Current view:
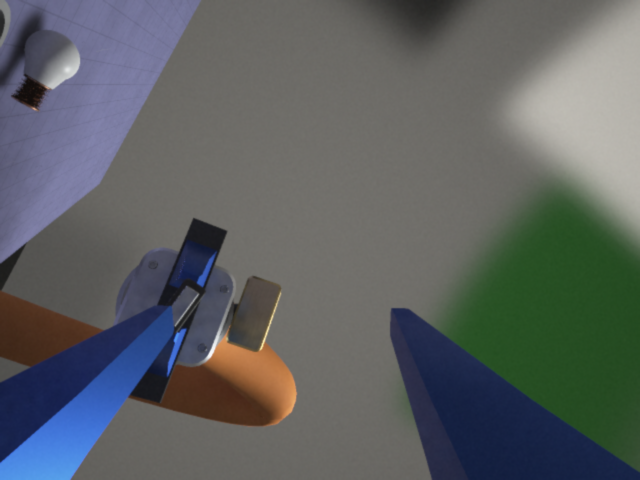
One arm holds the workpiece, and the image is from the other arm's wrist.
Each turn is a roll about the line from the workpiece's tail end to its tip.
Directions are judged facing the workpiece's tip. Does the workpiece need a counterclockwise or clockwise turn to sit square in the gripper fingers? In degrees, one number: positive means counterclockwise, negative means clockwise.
15.0

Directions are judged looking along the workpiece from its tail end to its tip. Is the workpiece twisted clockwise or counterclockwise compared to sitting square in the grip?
counterclockwise

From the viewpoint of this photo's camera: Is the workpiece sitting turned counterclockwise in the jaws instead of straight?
no

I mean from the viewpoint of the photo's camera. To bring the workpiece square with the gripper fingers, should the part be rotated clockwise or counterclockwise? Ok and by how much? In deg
counterclockwise, 15.0°
